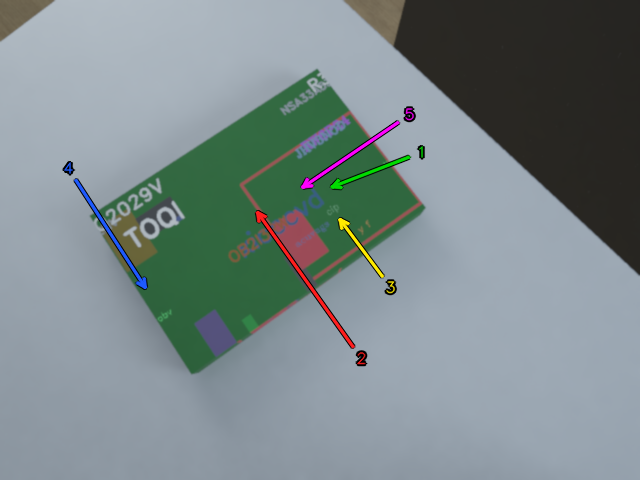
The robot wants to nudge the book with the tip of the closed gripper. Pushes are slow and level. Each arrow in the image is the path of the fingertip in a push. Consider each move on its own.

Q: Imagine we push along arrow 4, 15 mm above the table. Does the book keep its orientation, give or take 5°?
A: No

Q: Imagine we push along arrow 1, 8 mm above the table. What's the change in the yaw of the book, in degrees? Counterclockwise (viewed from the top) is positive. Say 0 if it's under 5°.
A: 0

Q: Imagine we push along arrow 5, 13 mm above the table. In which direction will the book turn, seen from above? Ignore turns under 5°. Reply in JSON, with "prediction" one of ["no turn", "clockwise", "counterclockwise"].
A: {"prediction": "no turn"}

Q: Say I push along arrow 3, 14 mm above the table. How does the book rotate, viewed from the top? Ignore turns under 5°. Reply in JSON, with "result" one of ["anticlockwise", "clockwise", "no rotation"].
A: {"result": "anticlockwise"}
